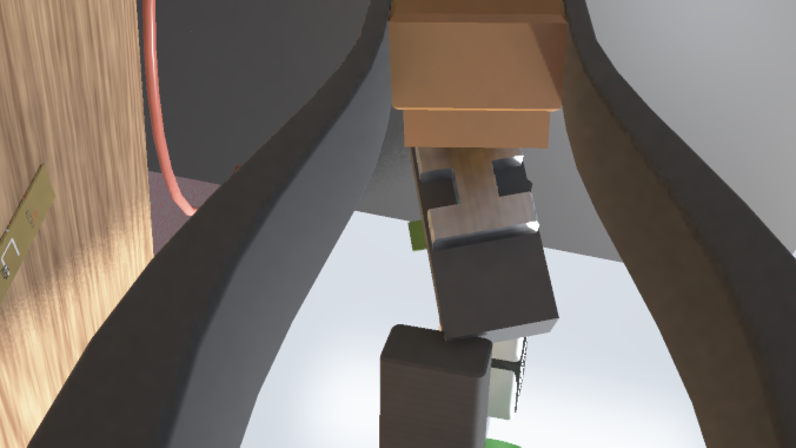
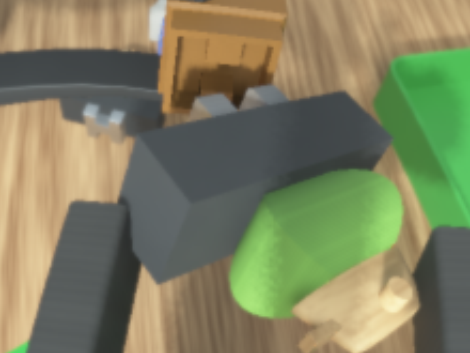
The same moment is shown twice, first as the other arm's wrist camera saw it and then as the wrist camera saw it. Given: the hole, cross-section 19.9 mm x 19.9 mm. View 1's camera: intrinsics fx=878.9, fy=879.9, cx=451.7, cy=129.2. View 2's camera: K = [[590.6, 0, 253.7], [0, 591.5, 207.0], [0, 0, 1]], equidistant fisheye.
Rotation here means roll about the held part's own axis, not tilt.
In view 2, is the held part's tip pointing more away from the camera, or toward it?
away
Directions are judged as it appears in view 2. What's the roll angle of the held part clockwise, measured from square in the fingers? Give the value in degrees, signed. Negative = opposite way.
26
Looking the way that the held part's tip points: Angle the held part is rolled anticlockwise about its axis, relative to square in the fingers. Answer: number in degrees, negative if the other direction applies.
-26
